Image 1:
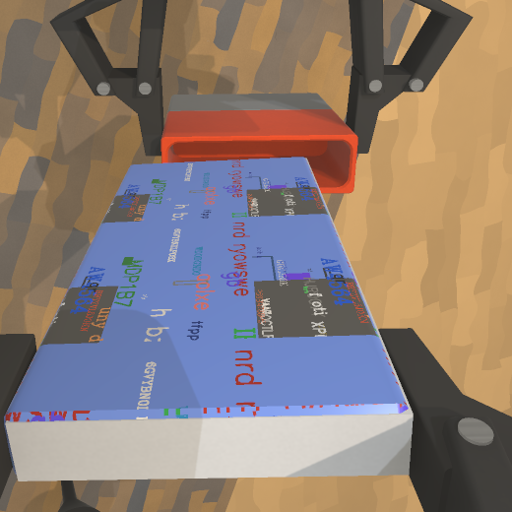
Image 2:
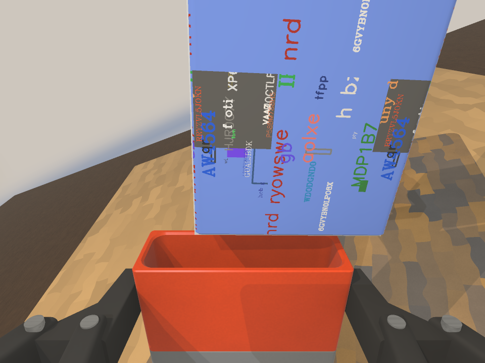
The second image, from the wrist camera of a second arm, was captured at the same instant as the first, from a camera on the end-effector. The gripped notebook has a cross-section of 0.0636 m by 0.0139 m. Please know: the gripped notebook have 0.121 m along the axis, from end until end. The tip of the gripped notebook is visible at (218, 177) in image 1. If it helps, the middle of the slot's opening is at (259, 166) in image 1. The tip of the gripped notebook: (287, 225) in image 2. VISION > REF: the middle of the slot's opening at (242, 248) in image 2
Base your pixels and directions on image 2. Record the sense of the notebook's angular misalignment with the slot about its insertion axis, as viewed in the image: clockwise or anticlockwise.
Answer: anticlockwise
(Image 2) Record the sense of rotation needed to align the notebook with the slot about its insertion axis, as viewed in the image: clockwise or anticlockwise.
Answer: clockwise
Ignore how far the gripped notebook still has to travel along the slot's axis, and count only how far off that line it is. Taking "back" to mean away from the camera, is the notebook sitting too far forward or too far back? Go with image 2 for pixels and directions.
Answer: too far back
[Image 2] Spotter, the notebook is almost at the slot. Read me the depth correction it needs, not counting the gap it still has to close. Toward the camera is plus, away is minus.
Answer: +2.6 mm
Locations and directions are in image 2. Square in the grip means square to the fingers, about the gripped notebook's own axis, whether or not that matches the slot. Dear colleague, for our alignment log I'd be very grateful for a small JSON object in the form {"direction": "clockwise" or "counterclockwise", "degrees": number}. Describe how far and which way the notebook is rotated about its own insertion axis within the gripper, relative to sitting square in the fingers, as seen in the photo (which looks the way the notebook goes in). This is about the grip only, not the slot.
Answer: {"direction": "counterclockwise", "degrees": 3}
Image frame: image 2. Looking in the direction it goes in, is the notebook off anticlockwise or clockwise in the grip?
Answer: anticlockwise
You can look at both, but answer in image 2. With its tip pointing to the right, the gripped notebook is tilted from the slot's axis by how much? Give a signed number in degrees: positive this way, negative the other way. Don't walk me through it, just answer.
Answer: -3
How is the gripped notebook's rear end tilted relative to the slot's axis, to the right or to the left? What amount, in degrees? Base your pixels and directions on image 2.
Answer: Right, 3 degrees
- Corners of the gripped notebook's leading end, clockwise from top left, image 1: (130, 166), (305, 158), (305, 189), (133, 196)
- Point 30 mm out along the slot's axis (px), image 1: (268, 196)
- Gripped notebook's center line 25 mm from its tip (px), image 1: (216, 205)
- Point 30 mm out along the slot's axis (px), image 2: (242, 172)
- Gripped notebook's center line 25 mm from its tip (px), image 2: (296, 158)
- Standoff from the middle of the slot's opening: 9.2 mm
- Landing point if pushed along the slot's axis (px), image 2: (286, 246)
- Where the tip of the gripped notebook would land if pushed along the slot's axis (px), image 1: (217, 169)
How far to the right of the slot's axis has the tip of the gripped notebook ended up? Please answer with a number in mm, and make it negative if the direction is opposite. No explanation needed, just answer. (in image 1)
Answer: -15.7
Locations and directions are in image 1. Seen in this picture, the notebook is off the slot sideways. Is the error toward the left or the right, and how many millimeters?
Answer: Toward the left, 15.7 mm
